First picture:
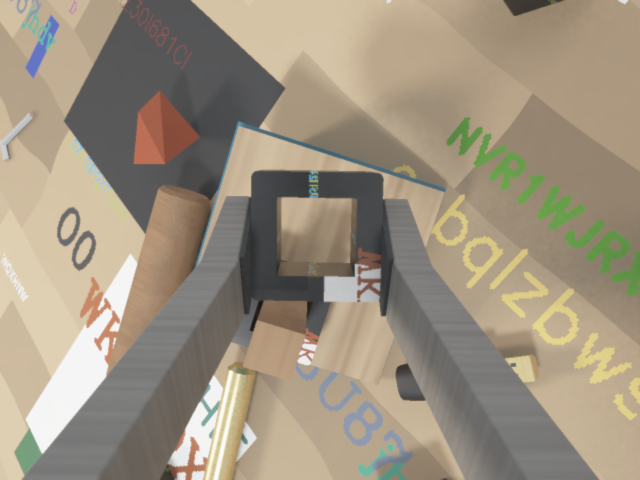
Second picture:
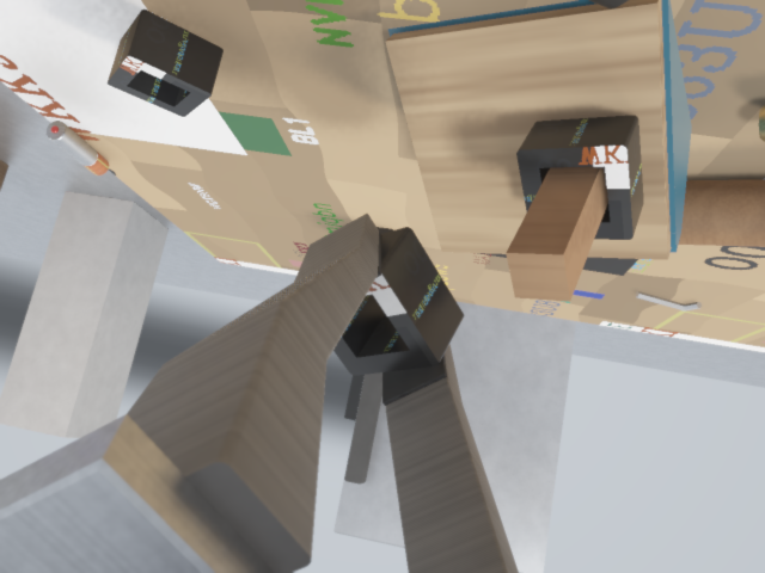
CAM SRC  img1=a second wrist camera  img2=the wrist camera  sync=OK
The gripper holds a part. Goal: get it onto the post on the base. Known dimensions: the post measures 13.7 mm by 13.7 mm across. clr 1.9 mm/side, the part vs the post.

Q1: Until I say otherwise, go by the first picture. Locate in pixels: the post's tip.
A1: [274, 350]
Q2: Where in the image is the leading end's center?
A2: [316, 228]
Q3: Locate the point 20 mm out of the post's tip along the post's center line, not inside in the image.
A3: [268, 378]
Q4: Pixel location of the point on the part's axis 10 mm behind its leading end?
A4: [316, 233]
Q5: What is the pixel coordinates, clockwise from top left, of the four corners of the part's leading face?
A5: [258, 169], [375, 171], [371, 285], [258, 283]
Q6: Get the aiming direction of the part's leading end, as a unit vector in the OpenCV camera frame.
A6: [-0.01, -0.14, 0.99]
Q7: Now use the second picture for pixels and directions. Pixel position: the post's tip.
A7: [538, 277]
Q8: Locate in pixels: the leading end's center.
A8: [394, 282]
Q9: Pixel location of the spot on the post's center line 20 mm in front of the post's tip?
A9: [513, 332]
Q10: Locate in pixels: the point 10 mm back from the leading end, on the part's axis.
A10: [377, 307]
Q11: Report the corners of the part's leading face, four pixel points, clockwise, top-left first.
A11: [324, 249], [410, 224], [466, 317], [380, 331]
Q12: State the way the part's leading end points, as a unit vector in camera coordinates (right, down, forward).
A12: [0.42, -0.61, 0.67]
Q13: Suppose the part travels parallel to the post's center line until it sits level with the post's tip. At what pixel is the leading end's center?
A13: [403, 268]
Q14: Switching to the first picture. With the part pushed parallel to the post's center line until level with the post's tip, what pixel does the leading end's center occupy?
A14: [316, 225]
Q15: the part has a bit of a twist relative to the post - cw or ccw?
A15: ccw
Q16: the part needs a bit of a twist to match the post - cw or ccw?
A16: cw
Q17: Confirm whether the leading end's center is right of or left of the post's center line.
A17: right
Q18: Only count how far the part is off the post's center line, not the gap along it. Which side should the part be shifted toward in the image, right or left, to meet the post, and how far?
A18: Left, 11.5 mm
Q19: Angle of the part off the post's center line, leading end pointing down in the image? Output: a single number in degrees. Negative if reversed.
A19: 0
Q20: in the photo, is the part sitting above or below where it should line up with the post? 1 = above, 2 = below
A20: 1
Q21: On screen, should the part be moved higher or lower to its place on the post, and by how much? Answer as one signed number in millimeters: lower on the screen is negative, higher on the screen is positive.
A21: -34.4 mm
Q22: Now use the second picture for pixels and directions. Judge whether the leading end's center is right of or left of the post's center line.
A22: left
